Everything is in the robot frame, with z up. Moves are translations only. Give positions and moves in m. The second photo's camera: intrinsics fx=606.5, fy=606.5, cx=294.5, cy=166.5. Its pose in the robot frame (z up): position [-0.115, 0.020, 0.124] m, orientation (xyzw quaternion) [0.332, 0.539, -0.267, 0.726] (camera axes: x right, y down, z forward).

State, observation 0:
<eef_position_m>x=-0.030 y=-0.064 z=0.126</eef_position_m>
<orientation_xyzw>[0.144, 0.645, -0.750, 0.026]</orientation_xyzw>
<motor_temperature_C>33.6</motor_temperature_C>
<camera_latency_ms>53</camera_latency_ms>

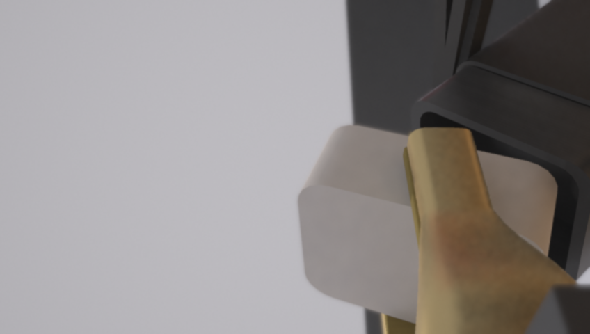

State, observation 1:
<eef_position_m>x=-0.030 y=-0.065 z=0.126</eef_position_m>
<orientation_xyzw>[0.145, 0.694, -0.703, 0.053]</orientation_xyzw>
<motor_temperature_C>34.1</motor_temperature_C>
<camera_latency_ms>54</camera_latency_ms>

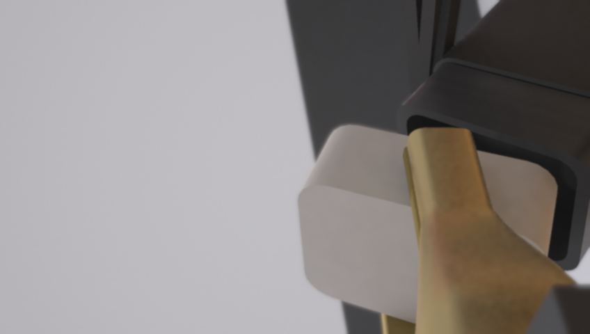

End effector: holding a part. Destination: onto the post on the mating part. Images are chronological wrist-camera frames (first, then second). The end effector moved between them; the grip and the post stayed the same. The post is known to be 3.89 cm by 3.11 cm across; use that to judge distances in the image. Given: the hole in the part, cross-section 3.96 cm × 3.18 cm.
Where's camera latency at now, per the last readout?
54 ms
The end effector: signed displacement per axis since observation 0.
x=0.000 y=-0.001 z=0.000
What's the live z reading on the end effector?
0.126 m
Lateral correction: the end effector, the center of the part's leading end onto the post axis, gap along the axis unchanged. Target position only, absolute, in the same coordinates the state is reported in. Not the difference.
x=-0.030 y=-0.061 z=0.121
